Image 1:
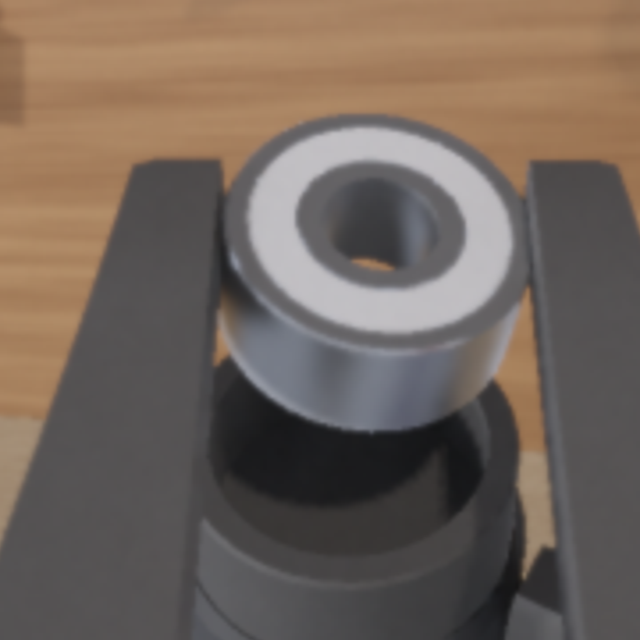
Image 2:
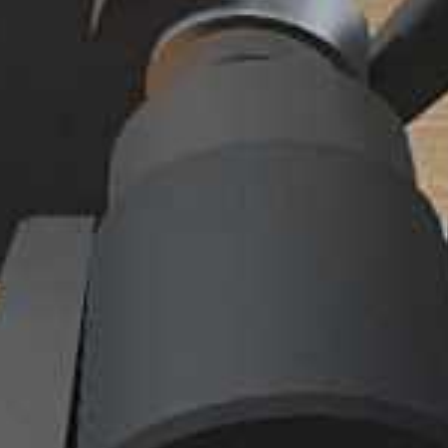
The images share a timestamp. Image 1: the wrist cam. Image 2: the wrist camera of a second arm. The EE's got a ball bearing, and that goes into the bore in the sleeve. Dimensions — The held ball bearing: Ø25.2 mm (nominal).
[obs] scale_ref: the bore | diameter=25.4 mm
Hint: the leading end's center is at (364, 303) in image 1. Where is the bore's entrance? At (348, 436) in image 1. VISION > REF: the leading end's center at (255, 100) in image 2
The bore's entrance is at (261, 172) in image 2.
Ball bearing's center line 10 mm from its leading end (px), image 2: (265, 42)
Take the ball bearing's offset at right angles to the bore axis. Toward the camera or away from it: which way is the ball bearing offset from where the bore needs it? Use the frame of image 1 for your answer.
Away
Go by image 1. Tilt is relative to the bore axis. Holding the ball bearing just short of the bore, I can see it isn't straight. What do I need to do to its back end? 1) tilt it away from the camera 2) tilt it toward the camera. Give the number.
1
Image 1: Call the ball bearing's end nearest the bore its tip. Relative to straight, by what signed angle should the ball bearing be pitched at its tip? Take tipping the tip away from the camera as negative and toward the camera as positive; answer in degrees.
+7°
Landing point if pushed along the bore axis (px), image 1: (364, 413)
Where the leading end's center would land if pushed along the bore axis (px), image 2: (261, 192)
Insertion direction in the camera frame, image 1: [0.00, 0.77, 0.64]
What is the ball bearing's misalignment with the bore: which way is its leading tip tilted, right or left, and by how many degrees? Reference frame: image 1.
Left, 7 degrees
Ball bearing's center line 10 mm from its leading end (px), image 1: (380, 228)
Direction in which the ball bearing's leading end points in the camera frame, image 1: [-0.13, 0.68, 0.72]
